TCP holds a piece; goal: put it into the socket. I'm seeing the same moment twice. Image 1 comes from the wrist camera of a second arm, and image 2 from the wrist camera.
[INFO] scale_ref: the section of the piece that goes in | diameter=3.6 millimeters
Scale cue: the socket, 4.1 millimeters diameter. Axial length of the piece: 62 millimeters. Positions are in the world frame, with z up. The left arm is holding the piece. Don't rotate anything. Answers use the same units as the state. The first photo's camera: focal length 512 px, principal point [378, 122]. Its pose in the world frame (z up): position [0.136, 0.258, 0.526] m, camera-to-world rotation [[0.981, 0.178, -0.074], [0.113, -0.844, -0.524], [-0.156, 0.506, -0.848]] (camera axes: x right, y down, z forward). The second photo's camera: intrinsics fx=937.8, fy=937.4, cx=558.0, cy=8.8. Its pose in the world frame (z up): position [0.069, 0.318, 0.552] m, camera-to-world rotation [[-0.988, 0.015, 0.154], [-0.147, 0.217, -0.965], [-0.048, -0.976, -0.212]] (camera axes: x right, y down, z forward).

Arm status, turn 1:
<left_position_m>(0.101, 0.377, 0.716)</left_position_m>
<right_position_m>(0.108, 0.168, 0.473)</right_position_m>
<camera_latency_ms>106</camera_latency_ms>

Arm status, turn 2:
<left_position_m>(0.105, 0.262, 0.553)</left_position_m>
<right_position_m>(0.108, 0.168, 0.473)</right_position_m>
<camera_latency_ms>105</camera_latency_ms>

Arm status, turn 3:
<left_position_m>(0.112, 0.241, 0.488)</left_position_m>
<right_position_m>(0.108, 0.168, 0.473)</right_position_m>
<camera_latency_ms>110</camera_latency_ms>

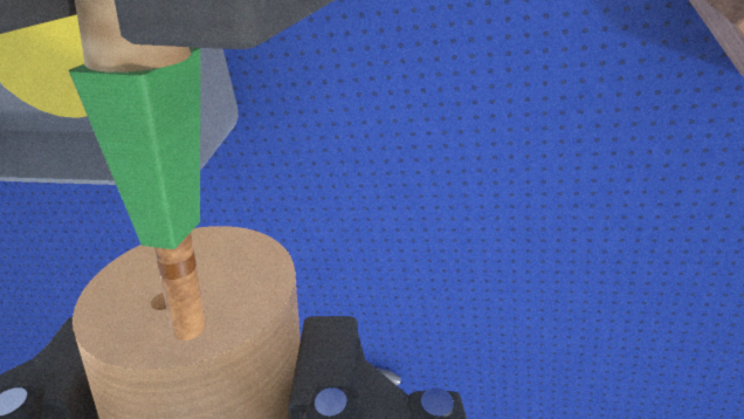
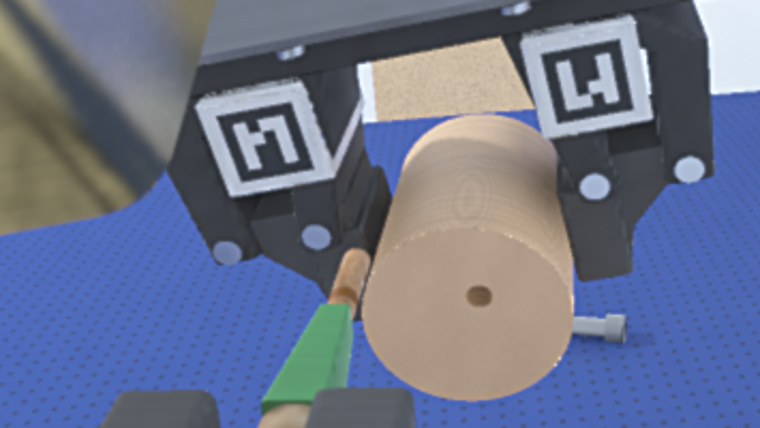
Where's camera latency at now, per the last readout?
110 ms
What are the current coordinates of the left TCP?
(0.112, 0.241, 0.488)
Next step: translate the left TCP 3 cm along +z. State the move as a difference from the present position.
(0.000, 0.000, 0.030)
